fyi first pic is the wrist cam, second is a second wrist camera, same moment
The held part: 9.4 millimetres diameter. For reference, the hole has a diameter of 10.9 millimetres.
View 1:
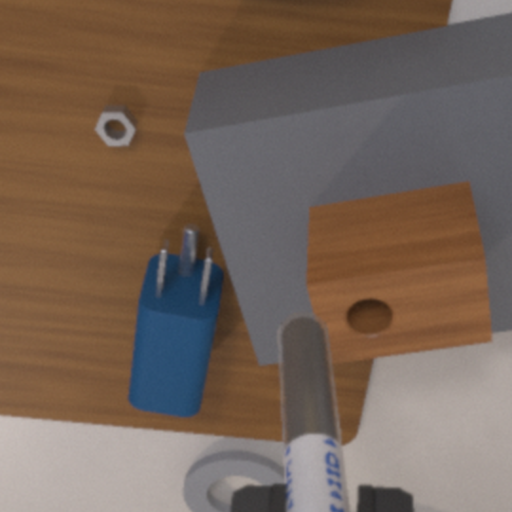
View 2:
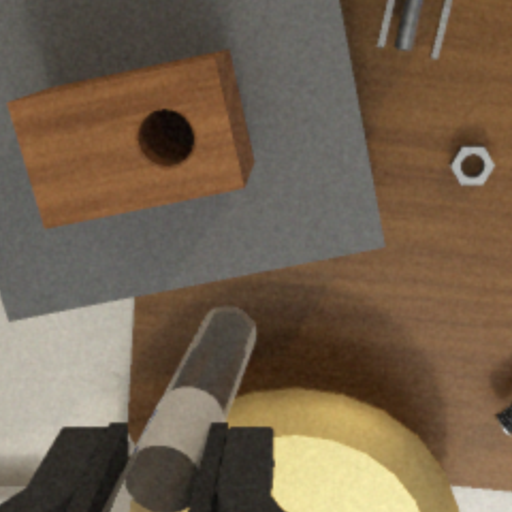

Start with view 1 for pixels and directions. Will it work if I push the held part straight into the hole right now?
Not yet. Tilt the held part's back end 4.6° left and 2.8° away from the camera, pivoting on its tip. Shift the held part 14.0 mm right and 27.0 mm away from the camera. Then guide it straight in.

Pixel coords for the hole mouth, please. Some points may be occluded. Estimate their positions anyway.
[369, 318]

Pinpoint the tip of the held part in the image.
[302, 330]

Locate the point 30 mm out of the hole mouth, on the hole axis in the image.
[373, 407]

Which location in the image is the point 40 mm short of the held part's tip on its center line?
[316, 487]

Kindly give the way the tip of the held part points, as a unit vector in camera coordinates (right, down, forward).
[-0.07, -0.65, 0.76]

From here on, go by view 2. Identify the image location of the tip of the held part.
[229, 330]

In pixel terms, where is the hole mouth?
[165, 138]

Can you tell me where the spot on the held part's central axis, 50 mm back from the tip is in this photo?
[162, 480]

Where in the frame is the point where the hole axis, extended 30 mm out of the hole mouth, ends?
[138, 163]

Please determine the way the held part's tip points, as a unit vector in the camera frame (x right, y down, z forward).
[0.08, -0.37, 0.92]

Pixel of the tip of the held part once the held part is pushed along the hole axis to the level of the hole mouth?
[245, 272]

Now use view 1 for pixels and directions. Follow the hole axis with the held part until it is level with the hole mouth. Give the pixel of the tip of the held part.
[307, 221]

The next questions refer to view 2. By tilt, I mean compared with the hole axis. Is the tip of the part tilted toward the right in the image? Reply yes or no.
yes
